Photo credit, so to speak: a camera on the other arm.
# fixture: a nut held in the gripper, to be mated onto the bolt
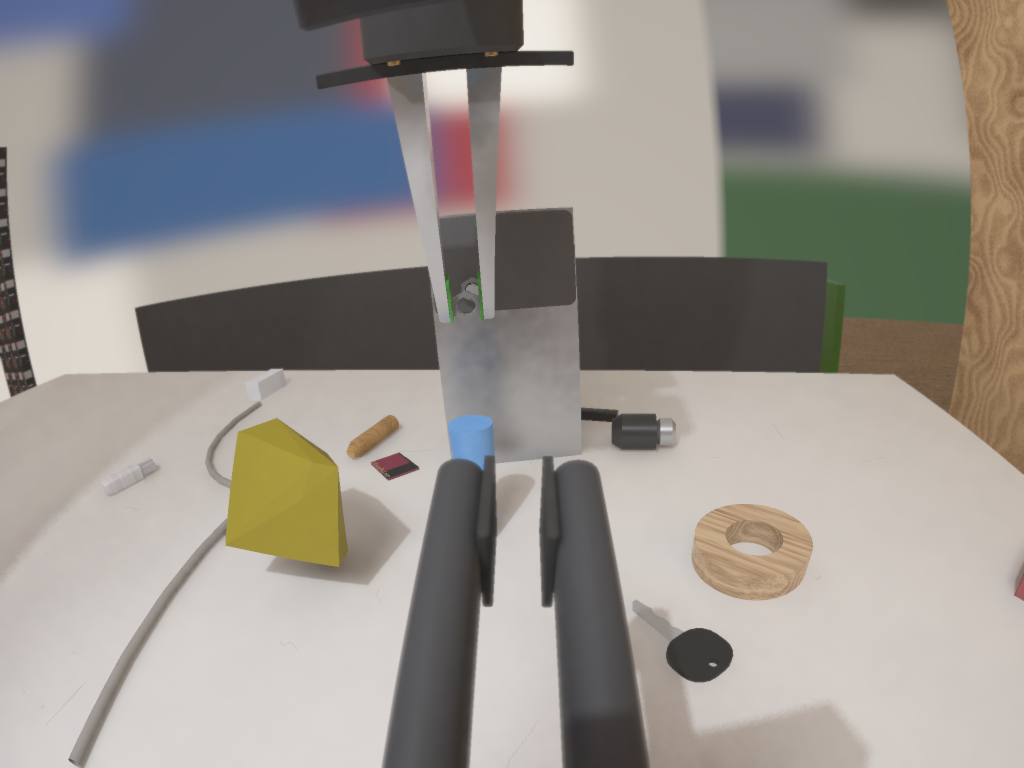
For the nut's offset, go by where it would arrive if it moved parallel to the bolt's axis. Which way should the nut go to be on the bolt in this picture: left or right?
right

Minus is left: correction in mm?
3 mm

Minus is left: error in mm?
-3 mm

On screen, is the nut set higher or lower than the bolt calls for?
lower

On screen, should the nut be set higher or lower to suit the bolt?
higher

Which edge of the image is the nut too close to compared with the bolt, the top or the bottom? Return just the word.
bottom
